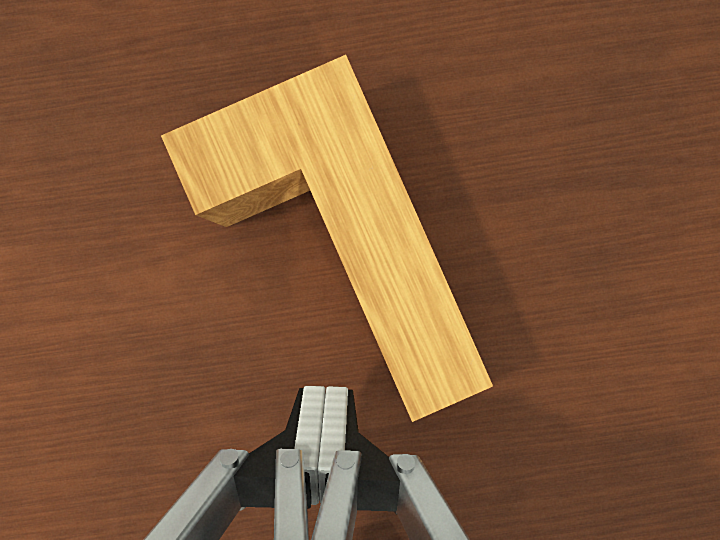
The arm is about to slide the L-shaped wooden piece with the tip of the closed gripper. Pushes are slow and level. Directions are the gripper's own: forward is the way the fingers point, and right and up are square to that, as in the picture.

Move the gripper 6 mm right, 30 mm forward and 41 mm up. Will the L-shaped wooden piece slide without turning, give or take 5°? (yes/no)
no

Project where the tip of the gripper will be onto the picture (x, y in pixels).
(350, 239)

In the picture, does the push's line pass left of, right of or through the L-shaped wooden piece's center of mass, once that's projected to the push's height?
Right of it

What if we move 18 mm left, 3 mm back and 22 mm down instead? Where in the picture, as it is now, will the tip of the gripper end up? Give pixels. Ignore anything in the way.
(274, 452)

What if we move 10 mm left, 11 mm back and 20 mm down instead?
(294, 472)

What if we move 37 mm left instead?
(207, 401)

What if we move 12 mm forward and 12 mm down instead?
(330, 400)

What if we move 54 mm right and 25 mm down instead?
(488, 458)
